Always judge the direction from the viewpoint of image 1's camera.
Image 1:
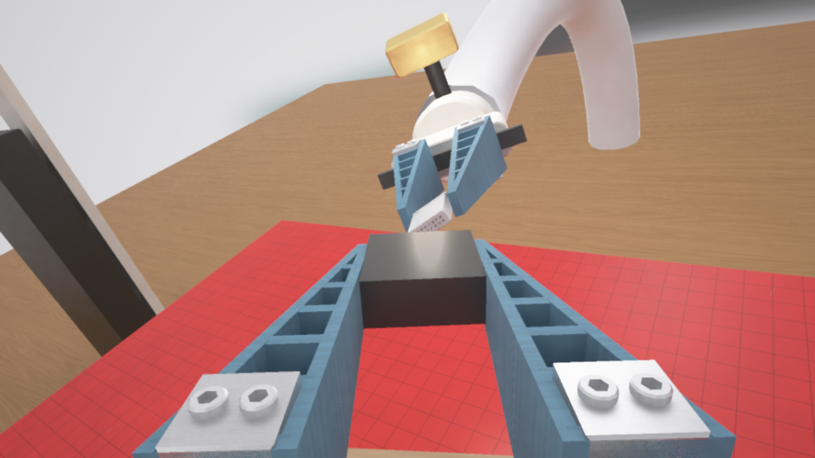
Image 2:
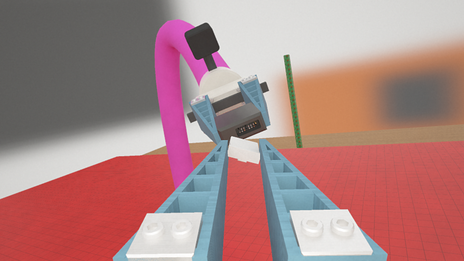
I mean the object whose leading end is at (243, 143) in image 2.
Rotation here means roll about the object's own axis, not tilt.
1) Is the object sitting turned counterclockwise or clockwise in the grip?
counterclockwise
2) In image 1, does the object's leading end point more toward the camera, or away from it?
toward
